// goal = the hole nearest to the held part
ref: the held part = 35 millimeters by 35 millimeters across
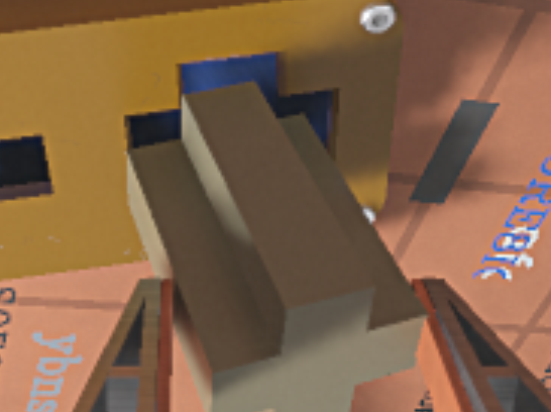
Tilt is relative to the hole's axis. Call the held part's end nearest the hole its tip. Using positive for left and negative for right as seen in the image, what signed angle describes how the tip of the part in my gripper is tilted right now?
9°
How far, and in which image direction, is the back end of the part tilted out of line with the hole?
9° to the right
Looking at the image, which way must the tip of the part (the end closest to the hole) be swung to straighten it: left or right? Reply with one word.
right
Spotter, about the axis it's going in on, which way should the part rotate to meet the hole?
Counterclockwise
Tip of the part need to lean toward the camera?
No
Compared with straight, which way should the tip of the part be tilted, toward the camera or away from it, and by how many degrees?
Away from the camera, 3°
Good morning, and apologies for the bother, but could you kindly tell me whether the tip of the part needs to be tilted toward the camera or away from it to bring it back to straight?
Away
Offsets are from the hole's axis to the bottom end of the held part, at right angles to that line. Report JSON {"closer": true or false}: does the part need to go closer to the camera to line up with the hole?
{"closer": false}
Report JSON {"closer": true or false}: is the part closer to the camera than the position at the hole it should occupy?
{"closer": true}
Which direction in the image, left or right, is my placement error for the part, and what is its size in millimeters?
Left, 4.2 mm
